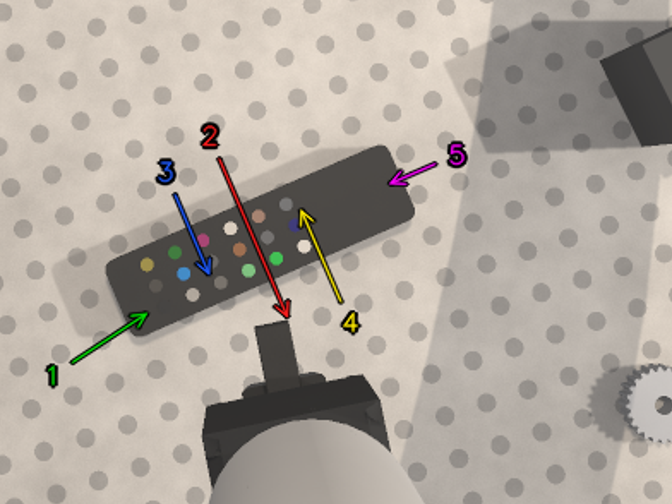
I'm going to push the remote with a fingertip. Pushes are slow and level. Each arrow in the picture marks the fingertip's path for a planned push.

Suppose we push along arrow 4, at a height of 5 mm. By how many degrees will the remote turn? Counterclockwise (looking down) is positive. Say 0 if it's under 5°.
23
